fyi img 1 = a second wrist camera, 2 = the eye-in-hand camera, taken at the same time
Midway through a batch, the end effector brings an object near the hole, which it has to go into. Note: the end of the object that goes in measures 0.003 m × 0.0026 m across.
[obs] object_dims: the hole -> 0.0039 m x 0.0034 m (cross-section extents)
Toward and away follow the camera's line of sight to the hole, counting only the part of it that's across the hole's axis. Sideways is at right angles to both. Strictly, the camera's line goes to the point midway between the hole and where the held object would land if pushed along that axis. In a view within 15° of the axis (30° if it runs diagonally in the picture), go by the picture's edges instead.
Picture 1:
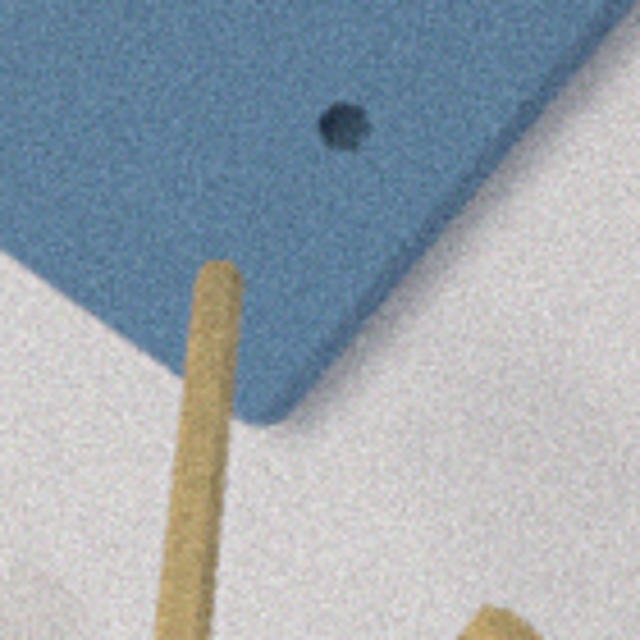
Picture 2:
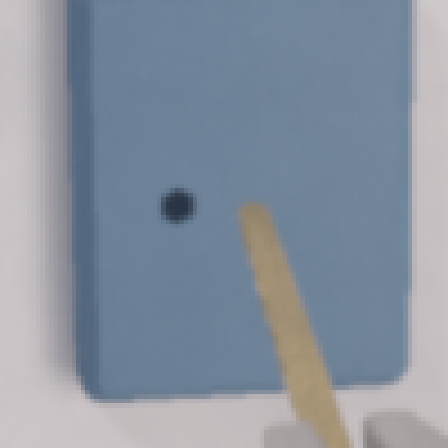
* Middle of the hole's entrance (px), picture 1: (344, 127)
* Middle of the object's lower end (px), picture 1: (220, 277)
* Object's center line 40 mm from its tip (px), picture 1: (185, 605)
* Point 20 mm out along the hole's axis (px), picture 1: (320, 229)
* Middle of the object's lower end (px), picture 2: (253, 216)
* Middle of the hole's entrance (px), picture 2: (177, 206)
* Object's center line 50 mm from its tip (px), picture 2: (310, 392)
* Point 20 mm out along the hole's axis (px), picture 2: (207, 259)
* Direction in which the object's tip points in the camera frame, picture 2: [-0.07, -0.17, 0.98]
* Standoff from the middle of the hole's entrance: 24.0 mm
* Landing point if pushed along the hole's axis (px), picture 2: (212, 156)
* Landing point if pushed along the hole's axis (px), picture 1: (258, 151)
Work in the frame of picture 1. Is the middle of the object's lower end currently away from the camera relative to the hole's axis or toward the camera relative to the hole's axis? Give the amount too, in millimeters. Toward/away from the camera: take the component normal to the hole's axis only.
Away, 3.3 mm
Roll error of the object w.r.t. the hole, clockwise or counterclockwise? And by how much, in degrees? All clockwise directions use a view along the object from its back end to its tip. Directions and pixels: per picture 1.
Counterclockwise, 5 deg
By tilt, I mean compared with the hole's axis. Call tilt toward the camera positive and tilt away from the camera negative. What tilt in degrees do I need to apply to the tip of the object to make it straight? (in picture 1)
-3°
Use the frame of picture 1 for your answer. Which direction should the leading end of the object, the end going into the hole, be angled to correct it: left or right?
right
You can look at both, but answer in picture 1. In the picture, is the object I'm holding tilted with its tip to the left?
Yes
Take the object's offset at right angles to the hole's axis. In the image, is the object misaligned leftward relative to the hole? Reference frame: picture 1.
Yes
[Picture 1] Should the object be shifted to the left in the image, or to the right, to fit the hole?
It should be shifted to the right.
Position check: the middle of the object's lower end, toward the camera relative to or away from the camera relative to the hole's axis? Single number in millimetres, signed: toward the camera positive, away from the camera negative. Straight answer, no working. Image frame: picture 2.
2.6
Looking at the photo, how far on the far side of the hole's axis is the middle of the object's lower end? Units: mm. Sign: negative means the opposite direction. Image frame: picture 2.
-2.6
